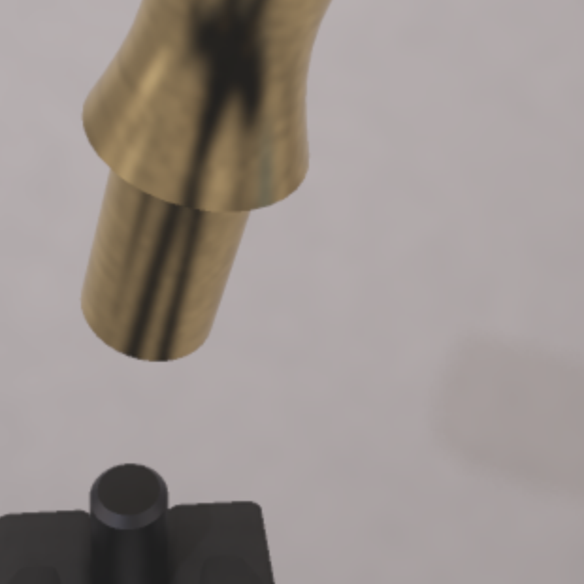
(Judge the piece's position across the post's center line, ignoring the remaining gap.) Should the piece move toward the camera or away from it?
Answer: toward
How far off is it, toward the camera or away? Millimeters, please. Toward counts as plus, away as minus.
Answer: -5.8 mm
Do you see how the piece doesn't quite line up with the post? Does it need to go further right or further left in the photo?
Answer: It needs to go further left.
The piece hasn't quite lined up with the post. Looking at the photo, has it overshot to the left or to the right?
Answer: It has overshot to the right.
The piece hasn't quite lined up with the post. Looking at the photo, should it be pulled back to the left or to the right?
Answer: It should be pulled back to the left.
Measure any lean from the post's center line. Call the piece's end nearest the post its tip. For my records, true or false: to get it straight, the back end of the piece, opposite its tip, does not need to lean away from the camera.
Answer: False
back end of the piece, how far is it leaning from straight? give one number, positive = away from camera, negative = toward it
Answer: -10°
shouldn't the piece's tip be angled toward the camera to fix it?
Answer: yes
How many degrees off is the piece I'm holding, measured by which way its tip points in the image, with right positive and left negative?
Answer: -12°
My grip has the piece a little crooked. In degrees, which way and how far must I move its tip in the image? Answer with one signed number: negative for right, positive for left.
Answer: -12°
